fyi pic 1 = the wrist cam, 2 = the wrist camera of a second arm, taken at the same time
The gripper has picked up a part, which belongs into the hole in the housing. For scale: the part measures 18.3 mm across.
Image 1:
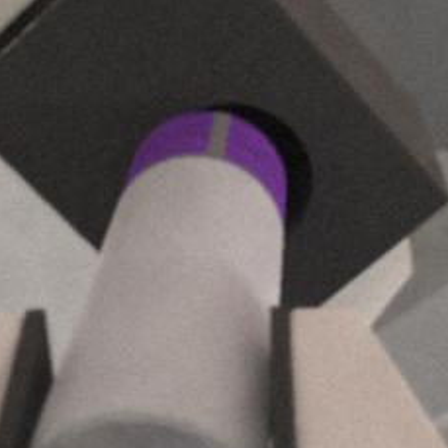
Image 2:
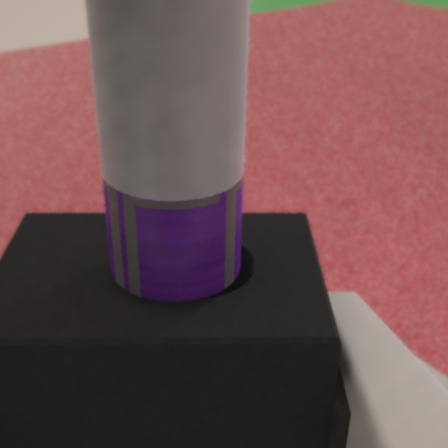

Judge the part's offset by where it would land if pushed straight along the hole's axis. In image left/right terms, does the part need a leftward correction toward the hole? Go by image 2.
No
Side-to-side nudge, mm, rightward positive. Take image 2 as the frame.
1.9 mm
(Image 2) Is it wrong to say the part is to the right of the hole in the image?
Yes
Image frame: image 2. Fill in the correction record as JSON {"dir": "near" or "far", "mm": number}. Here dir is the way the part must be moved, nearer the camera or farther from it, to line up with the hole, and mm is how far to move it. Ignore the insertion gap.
{"dir": "far", "mm": 2.0}
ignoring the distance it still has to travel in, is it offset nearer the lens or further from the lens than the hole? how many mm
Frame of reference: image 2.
nearer the lens, 2.0 mm
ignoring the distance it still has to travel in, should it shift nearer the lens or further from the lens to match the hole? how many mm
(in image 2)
further from the lens, 2.0 mm
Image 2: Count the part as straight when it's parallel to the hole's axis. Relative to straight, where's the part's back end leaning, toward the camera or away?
It's leaning toward the camera.
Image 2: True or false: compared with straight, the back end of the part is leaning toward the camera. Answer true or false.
true
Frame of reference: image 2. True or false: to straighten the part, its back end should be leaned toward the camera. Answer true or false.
false
